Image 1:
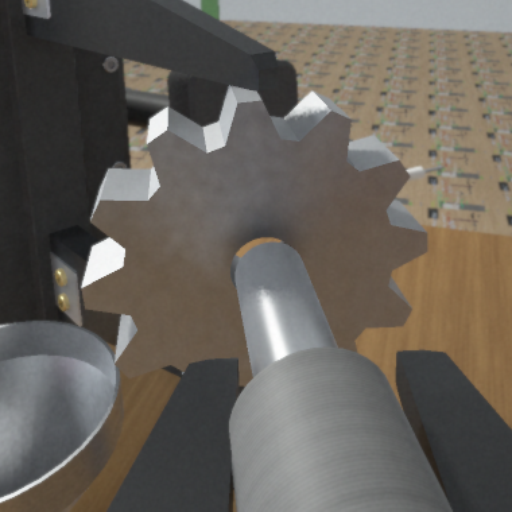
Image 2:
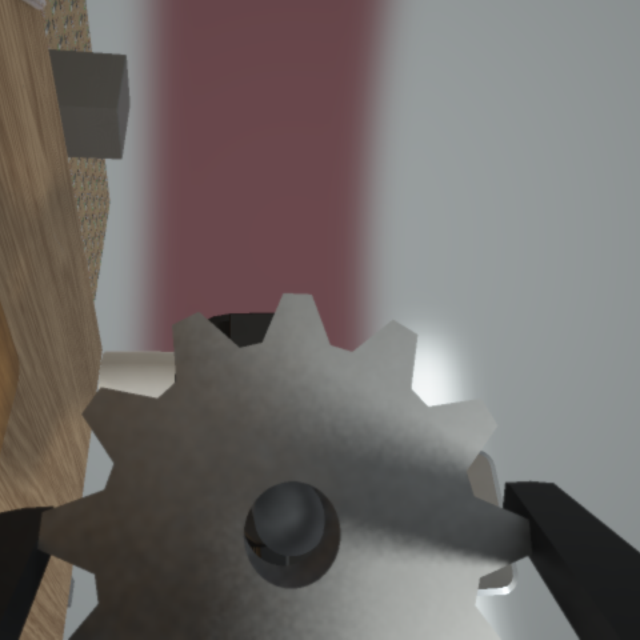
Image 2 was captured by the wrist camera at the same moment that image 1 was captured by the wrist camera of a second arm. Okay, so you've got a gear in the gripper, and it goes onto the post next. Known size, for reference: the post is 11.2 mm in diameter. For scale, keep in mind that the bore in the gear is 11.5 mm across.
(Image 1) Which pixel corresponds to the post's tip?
[269, 273]

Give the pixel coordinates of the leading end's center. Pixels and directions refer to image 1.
[264, 268]

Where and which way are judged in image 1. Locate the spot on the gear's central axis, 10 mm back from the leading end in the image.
[256, 241]

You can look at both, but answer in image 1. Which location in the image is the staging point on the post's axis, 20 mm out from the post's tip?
[254, 221]

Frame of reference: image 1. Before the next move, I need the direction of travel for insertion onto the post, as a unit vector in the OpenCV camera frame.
[0.21, 0.25, -0.95]

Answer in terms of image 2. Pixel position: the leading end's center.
[283, 519]

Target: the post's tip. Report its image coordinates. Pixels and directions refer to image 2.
[291, 513]

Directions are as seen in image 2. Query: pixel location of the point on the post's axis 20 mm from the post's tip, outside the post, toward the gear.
[306, 532]

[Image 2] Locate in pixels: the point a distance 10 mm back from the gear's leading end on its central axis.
[289, 529]

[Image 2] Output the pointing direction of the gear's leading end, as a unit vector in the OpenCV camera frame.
[-0.09, 0.32, 0.94]

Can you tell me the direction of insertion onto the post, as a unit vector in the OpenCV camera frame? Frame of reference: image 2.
[-0.09, 0.32, 0.94]

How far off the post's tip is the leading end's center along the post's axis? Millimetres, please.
4.4 mm

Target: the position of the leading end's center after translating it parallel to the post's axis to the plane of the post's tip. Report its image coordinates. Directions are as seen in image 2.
[281, 516]

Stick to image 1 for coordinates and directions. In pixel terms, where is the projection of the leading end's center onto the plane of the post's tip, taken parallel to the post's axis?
[268, 282]

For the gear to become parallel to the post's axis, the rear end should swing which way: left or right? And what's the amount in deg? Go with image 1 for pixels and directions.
0°

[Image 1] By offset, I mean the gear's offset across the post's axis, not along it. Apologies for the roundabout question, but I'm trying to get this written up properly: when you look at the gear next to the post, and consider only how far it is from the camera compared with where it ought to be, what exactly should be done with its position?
Move it closer to the camera

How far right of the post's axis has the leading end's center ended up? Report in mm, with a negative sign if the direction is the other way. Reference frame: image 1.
-0.6

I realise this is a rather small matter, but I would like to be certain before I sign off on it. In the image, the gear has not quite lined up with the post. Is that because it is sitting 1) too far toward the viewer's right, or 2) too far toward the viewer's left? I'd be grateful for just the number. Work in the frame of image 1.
2

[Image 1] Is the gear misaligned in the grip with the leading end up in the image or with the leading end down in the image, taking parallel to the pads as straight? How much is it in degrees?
0°

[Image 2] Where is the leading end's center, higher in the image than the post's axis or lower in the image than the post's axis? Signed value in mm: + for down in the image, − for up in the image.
0.3
